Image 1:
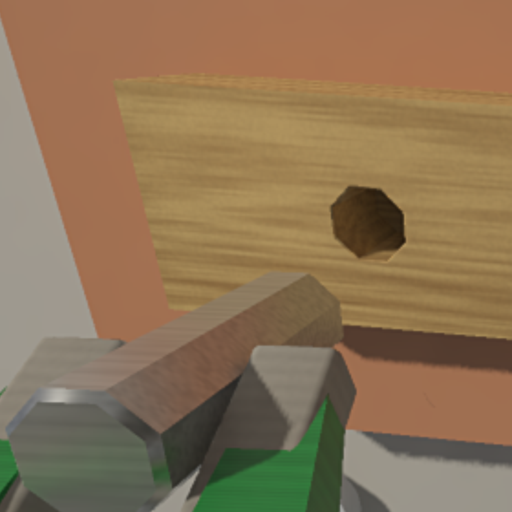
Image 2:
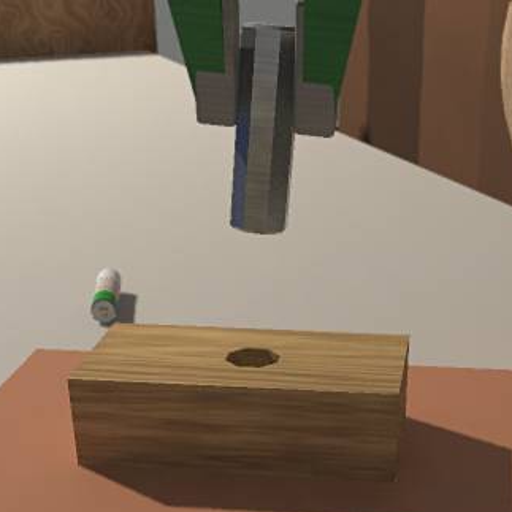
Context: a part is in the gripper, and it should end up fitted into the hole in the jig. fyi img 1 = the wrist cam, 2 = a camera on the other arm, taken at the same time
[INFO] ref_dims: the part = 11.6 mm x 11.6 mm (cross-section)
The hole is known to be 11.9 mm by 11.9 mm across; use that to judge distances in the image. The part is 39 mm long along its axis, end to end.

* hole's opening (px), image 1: [368, 225]
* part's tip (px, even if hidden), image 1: [298, 315]
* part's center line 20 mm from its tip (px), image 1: [215, 373]
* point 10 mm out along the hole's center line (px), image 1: [342, 241]
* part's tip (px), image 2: [258, 229]
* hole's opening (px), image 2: [253, 357]
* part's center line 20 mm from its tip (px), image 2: [265, 127]
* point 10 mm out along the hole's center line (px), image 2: [252, 314]
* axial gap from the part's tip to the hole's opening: 29.8 mm
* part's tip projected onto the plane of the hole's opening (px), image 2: [262, 363]
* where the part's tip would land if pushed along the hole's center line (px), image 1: [386, 250]
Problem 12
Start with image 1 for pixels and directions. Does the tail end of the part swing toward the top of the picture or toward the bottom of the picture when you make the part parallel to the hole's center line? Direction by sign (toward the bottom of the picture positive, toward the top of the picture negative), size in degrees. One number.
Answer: 5
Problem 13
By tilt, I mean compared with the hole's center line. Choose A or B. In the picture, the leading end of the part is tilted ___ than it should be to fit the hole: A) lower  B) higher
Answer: A
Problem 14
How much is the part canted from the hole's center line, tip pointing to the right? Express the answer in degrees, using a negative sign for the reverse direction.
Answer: -5
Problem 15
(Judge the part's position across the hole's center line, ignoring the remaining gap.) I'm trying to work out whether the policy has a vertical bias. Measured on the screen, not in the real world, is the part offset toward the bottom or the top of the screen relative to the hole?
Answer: Bottom
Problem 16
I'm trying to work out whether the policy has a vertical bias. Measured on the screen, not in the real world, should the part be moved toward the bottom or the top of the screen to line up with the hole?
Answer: Top
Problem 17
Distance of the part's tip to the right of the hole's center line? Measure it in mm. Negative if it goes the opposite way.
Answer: 2.5
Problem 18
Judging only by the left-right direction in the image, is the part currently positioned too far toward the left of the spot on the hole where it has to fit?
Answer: No
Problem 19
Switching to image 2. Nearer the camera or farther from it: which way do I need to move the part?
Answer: Farther from it.
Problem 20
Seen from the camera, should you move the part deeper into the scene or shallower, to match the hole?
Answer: Deeper
